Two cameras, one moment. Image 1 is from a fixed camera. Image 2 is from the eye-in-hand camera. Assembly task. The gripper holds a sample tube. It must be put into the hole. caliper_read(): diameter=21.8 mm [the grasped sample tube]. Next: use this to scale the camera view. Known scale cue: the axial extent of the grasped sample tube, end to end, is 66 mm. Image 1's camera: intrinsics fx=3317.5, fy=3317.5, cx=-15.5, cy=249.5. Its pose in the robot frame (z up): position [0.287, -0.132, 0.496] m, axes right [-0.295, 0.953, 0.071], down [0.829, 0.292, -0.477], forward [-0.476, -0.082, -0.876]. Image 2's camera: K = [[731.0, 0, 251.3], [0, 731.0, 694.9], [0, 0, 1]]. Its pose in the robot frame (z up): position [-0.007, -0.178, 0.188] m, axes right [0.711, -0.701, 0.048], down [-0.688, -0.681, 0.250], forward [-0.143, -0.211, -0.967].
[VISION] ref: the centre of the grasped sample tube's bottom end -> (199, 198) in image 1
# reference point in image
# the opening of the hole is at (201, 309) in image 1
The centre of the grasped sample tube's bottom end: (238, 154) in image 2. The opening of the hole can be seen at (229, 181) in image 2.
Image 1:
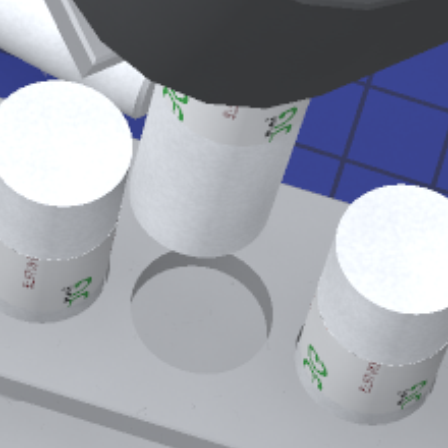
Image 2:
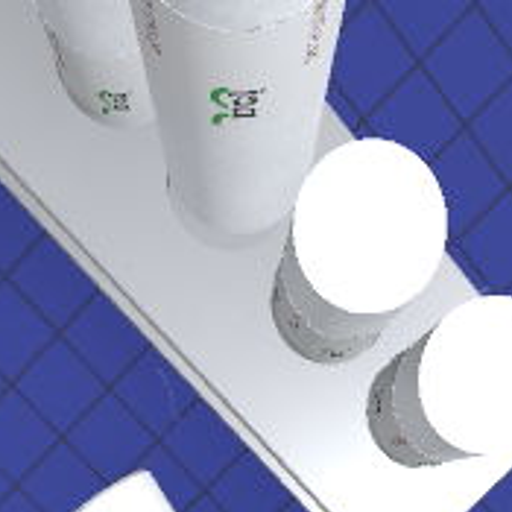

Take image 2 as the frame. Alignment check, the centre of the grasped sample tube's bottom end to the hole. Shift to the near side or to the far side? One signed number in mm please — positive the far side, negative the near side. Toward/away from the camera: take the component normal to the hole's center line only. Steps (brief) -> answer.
Image 2: tip at (238, 154), hole at (229, 181)
Image 1: tip at (199, 198), hole at (201, 309)
Let g be the gap along the axis, d the offset away from image 2's camera, and s the offset to the right in image 2
s ≈ 1.2 mm
In image 2 it looks 3.4 mm out along the axis: 0.35 g + 0.94 d - 0.01 s = 3.4
In image 1 it looks 16.1 mm out along the axis: 0.48 g - 0.67 d - 0.56 s = 16.1
Solving: g = 26.3 mm, d = -6.2 mm
Answer: 6.2
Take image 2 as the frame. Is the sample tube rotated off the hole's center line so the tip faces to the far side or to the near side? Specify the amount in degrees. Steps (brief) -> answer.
Tip at (238, 154)
30 mm back along its center line: (237, 25)
If it were straight, that would be at (246, 25)
The difference has a component of 0.9 px to the near side
At about 10.99 px/mm, that's 0.9 / 10.99 = 0.1 mm
Its rear end leans asin(0.1 / 30) = 0° that way
Answer: 0°
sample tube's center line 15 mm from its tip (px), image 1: (215, 147)
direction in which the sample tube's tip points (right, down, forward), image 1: [-0.10, 0.49, 0.87]
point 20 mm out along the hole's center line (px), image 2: (232, 126)
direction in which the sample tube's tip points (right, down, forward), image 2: [-0.01, -0.25, 0.97]
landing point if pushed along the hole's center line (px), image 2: (234, 221)
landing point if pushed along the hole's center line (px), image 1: (177, 279)
